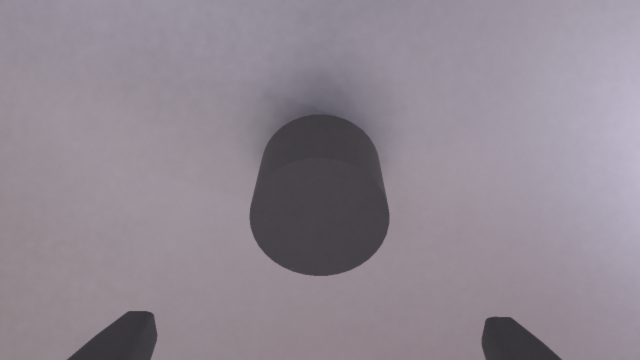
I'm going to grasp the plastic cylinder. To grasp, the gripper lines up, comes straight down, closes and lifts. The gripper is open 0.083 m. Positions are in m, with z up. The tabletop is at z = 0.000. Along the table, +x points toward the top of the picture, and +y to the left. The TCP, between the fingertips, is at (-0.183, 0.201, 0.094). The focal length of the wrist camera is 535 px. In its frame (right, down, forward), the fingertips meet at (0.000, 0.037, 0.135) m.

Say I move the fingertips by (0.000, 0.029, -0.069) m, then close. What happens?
A finger hits the plastic cylinder on the way in.
